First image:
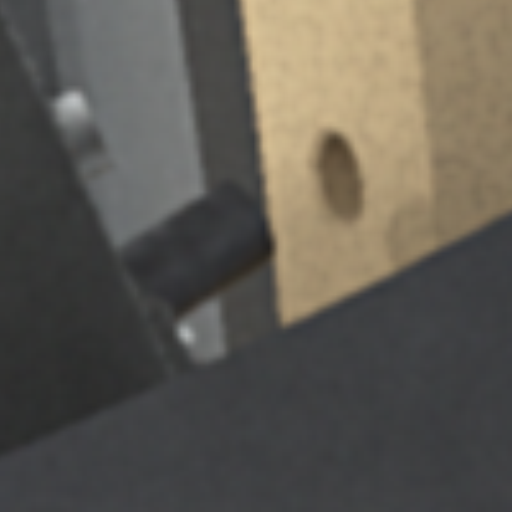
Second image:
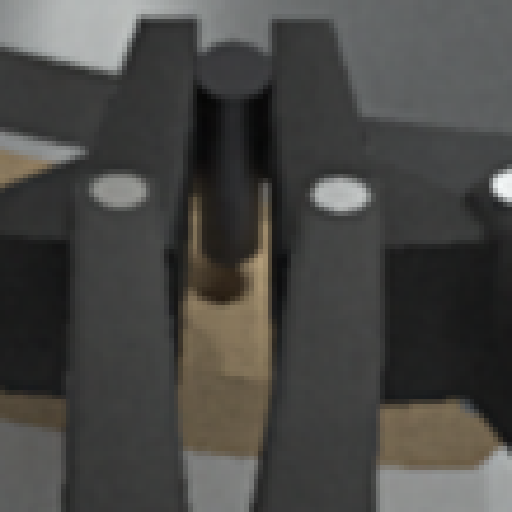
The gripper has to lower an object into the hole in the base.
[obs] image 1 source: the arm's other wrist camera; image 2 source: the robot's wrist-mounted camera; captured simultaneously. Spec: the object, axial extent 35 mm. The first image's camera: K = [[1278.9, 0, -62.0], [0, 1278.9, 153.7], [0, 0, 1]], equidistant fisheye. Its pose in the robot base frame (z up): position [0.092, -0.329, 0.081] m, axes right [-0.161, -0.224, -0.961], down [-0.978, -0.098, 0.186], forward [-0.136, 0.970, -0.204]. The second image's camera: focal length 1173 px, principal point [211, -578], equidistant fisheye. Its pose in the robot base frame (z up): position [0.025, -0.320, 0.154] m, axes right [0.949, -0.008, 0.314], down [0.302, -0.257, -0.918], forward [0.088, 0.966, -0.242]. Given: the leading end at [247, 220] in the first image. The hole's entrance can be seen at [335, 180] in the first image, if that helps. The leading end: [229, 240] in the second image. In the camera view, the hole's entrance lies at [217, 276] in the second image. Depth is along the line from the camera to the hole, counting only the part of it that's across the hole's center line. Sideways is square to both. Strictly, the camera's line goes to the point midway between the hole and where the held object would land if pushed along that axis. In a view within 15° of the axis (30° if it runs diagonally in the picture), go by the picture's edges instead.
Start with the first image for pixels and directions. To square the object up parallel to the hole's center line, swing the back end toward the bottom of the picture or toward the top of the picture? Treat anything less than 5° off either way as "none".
Up
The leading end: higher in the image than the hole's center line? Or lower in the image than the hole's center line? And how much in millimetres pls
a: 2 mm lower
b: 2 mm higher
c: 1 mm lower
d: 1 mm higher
a
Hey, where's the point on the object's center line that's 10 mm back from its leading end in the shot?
[155, 280]
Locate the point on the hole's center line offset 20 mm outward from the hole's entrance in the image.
[132, 225]
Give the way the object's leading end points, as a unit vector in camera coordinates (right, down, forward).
[0.85, -0.49, 0.20]
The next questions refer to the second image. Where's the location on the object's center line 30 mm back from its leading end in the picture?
[233, 98]
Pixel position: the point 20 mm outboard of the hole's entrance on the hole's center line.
[271, 193]
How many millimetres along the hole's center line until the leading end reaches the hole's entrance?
10 mm
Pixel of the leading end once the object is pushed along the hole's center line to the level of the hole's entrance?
[205, 278]
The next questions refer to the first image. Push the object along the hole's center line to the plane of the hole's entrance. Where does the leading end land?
[340, 198]
